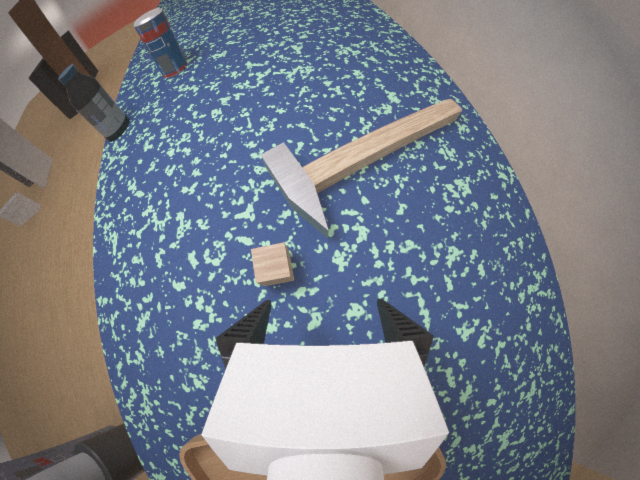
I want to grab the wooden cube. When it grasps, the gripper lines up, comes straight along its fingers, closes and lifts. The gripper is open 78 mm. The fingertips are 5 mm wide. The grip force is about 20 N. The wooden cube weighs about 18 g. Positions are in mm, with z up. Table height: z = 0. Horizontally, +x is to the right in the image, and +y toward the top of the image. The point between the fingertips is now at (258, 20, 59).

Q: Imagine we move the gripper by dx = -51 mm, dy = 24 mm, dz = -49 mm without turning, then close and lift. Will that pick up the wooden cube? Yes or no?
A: Yes
